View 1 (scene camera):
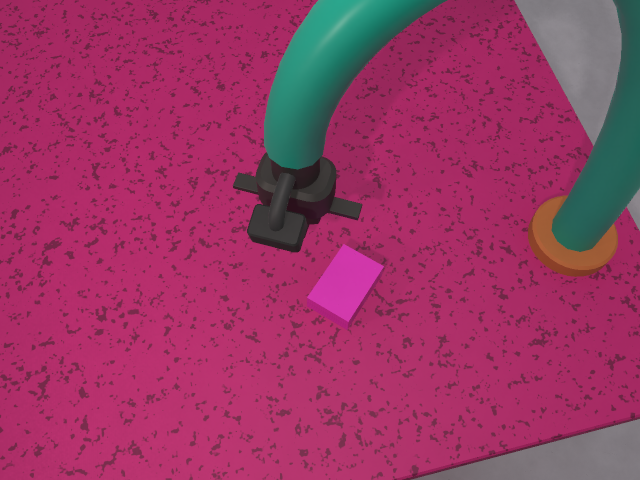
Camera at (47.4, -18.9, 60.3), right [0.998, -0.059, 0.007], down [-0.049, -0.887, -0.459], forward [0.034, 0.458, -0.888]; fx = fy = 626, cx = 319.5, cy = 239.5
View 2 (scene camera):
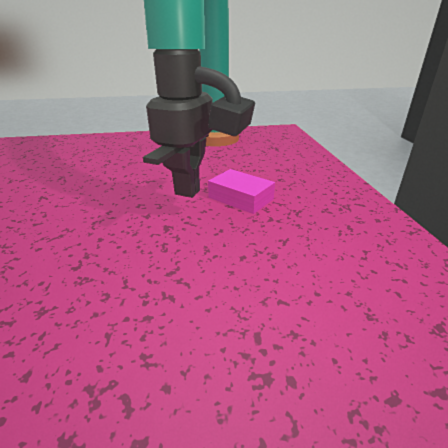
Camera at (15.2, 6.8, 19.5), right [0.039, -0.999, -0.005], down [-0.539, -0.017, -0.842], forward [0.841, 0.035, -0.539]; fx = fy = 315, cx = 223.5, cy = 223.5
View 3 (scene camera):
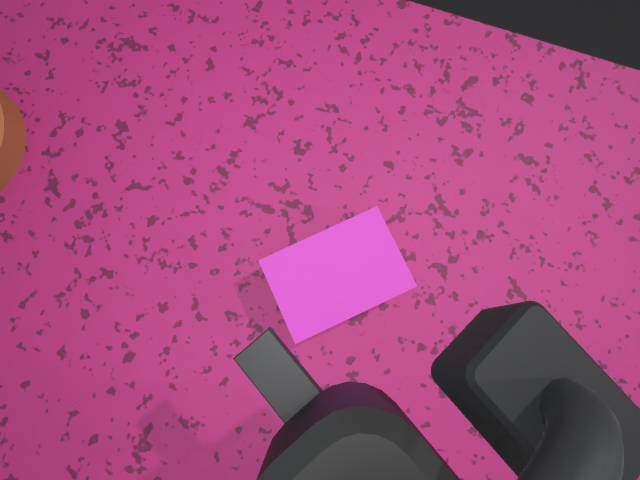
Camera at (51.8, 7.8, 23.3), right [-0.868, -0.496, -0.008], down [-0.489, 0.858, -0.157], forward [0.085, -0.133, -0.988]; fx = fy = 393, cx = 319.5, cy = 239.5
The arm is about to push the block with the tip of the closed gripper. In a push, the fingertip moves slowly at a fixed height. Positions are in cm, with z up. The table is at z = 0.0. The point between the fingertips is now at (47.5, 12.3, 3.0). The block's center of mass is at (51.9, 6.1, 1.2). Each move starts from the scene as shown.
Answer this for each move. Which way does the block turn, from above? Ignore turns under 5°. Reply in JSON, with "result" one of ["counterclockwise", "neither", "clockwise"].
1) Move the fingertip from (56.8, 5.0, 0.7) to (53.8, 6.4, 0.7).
{"result": "counterclockwise"}
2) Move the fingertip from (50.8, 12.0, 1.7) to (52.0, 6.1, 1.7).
{"result": "clockwise"}
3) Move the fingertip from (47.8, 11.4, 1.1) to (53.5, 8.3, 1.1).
{"result": "clockwise"}
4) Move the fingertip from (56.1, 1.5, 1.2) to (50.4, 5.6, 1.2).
{"result": "clockwise"}
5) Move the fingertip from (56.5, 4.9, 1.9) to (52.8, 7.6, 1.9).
{"result": "counterclockwise"}
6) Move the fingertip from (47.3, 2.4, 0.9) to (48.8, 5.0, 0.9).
{"result": "clockwise"}
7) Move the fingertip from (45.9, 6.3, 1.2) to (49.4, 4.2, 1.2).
{"result": "counterclockwise"}
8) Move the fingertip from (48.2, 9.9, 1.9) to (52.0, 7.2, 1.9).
{"result": "clockwise"}
